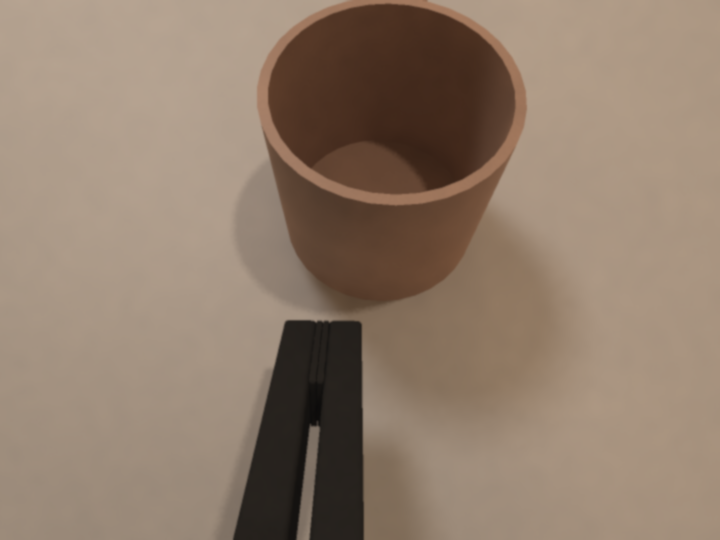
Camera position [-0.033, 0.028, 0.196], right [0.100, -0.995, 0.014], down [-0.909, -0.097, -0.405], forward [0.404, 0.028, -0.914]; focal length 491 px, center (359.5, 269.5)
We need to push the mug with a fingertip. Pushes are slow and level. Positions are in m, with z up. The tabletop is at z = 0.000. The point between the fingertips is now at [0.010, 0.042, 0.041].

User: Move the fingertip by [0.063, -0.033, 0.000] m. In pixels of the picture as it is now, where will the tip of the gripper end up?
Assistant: [431, 186]

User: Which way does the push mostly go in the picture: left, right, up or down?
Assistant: up

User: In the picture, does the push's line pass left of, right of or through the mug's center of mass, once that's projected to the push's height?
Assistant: Right of it

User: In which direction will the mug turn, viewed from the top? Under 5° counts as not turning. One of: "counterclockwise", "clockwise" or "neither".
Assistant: counterclockwise
